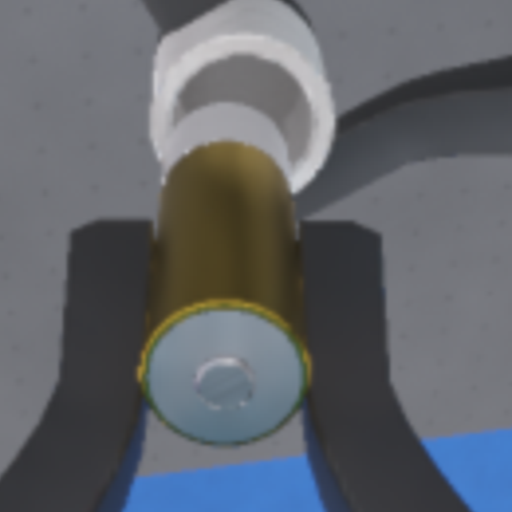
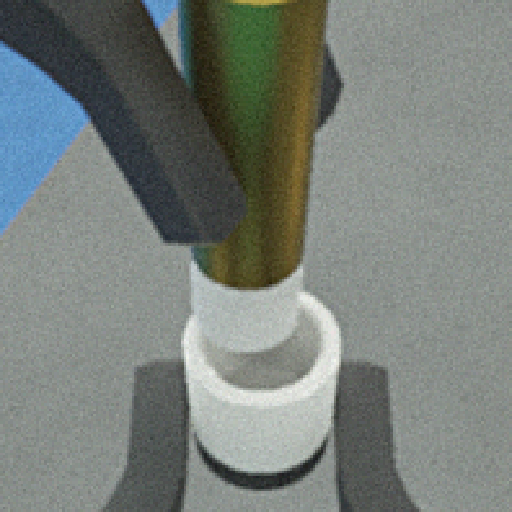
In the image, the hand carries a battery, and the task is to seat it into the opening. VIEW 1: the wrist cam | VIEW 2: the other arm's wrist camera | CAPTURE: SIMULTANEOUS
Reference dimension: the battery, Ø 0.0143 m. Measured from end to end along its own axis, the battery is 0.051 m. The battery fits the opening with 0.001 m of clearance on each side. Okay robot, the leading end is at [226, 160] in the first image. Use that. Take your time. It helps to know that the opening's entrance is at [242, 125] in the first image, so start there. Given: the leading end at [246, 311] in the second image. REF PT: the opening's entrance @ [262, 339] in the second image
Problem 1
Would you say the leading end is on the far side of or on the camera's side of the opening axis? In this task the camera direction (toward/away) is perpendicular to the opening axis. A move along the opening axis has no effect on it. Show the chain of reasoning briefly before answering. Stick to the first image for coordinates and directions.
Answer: The first image: leading end at [226, 160], opening at [242, 125]
The second image: leading end at [246, 311], opening at [262, 339]
Let g be the gap along the axis, d the offset away from the first image's camera, and s the offset to the right in the first image
s ≈ -2.2 mm
In the first image it looks 3.9 mm out along the axis: 0.36 g + 0.93 d + 0.02 s = 3.9
In the second image it looks 3.8 mm out along the axis: 0.61 g + 0.35 d - 0.71 s = 3.8
Solving: g = 1.6 mm, d = 3.6 mm
So: Far side
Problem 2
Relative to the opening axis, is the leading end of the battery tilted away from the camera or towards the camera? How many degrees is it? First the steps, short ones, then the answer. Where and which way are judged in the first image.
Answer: If it were straight, the battery would be seen about 22° from end-on
It's seen about 21° from end-on
Its back end leans 22 - 21 = 1° towards the camera, so its leading end points away from the camera
So: Away, 1°
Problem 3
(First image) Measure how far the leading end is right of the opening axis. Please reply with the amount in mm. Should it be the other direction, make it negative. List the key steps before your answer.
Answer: Leading end at [226, 160], opening at [242, 125]
Gap along the axis ≈ 1.7 mm
Pushed straight in, it lands at [226, 155]
Its miss has a component of 18.7 px left
Scale that way ≈ 8.59 px/mm
Offset = 18.7 / 8.59 = 2.2 mm
So: -2.2
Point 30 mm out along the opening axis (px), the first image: [252, 236]
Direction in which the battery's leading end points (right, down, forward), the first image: [-0.01, -0.49, 0.87]
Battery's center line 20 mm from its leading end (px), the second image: [248, 202]
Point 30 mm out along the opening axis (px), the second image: [263, 170]
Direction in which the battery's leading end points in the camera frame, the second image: [-0.05, 0.54, 0.84]
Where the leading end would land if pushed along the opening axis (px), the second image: [246, 319]
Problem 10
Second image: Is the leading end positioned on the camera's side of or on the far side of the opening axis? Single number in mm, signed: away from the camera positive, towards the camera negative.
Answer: 3.6
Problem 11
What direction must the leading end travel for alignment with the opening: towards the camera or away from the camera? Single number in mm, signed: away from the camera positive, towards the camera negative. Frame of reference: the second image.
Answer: -3.6
